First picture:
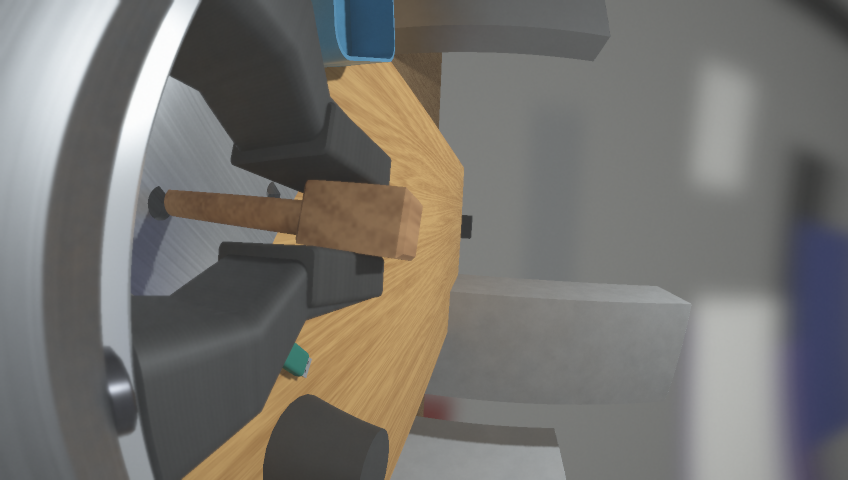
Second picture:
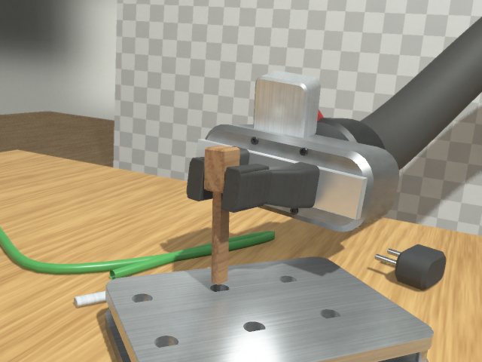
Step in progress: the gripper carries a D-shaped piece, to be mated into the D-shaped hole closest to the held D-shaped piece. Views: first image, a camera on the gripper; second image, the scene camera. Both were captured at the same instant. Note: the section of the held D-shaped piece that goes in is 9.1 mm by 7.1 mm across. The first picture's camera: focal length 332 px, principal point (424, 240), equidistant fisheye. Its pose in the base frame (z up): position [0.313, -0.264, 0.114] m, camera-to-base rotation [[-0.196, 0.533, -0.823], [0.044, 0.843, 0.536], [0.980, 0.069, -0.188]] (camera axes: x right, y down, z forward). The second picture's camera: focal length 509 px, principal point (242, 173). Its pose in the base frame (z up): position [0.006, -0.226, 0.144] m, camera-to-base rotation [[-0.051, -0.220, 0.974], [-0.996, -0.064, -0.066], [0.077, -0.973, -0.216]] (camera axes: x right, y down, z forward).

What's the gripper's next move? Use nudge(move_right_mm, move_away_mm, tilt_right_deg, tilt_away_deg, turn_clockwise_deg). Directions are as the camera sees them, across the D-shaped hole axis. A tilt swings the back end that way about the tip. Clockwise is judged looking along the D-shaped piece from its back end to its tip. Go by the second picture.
nudge(0.4, 2.3, 3, -2, 30)
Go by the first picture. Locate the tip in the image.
(176, 200)
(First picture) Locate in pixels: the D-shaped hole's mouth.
(161, 203)
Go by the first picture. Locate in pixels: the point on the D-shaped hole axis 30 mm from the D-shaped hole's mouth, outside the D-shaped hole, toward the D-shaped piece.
(226, 203)
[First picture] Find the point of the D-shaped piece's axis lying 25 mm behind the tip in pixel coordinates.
(231, 206)
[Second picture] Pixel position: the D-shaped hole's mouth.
(219, 288)
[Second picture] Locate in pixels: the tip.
(219, 281)
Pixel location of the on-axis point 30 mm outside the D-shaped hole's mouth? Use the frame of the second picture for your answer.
(223, 235)
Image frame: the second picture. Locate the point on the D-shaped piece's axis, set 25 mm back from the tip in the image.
(220, 236)
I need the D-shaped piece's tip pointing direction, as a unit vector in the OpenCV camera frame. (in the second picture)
[-0.03, 0.98, 0.19]
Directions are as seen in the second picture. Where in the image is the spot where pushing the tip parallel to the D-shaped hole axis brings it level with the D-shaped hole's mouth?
(219, 290)
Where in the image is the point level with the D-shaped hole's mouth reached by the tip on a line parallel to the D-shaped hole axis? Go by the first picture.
(166, 200)
